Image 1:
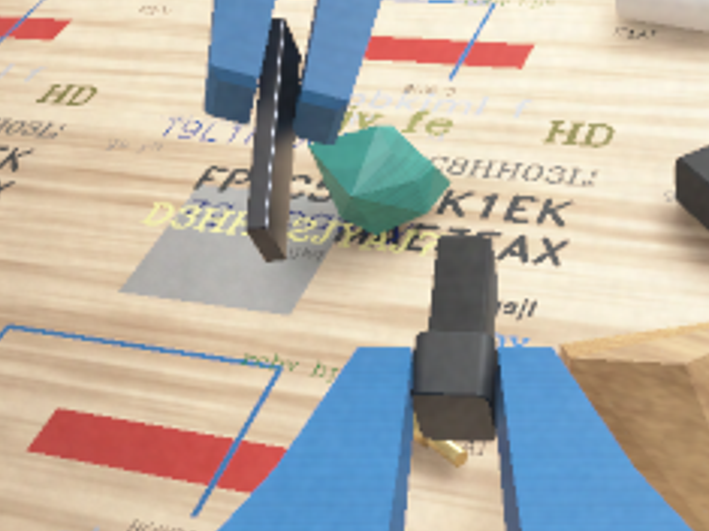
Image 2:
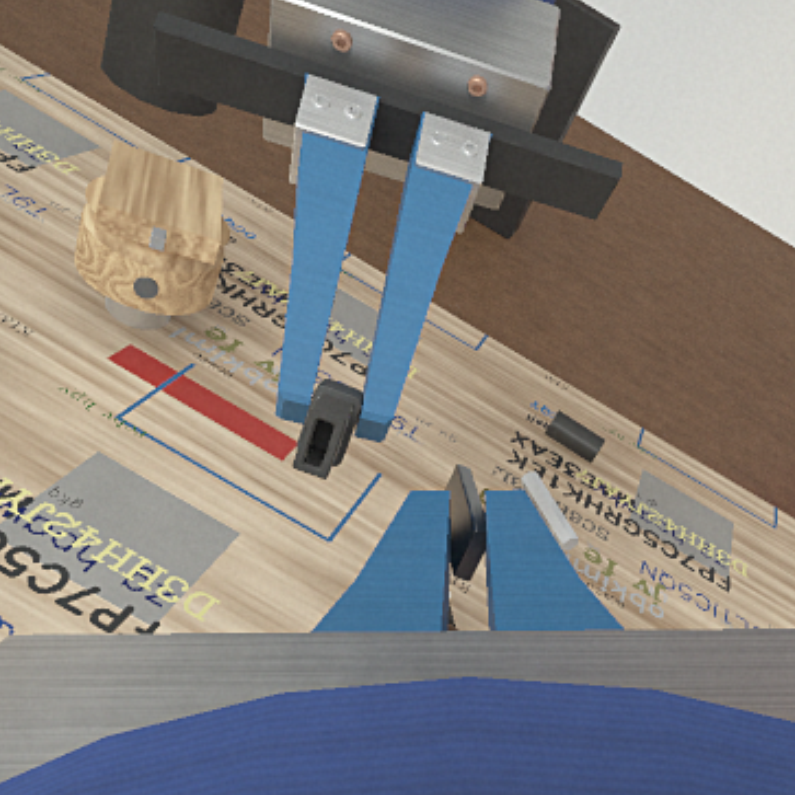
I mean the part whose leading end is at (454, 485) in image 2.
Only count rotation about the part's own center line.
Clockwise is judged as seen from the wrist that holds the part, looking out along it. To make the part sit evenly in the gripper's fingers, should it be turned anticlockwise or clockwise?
Anticlockwise
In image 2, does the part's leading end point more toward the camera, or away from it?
Away
